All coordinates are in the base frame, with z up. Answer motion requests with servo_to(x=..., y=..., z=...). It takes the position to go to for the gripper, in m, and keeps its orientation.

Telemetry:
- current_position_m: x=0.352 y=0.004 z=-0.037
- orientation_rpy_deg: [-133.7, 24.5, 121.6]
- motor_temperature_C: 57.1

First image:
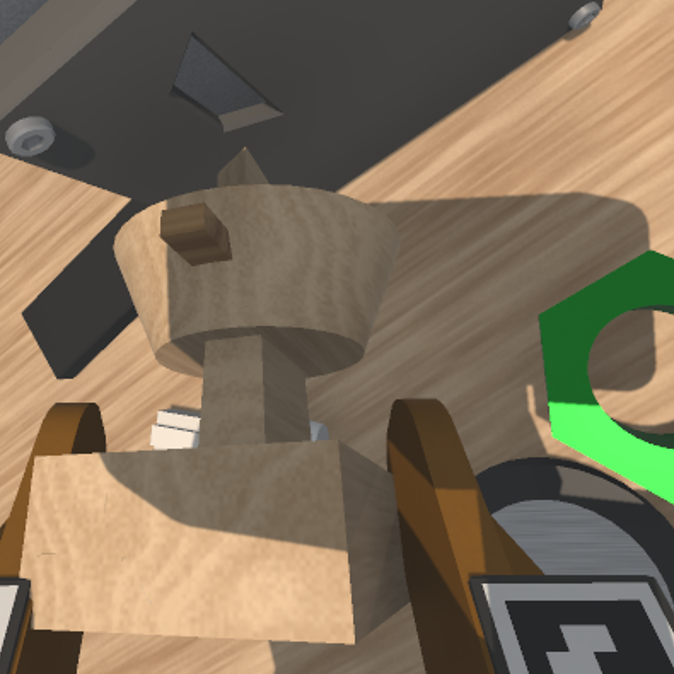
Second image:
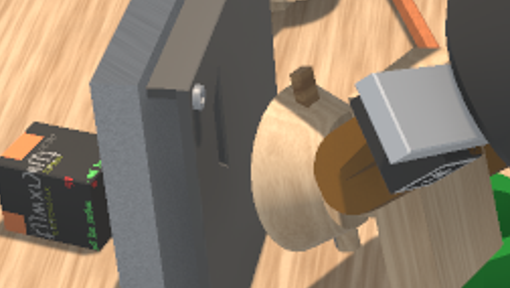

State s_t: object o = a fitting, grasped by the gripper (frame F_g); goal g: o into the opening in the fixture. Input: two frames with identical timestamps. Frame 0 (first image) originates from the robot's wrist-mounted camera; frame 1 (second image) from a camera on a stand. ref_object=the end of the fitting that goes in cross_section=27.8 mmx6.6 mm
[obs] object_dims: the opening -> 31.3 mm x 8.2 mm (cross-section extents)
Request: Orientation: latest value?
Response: [-133.7, 24.5, 121.6]

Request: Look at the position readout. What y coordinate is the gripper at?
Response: 0.004 m

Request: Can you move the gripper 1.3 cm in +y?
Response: servo_to(x=0.352, y=0.017, z=-0.037)
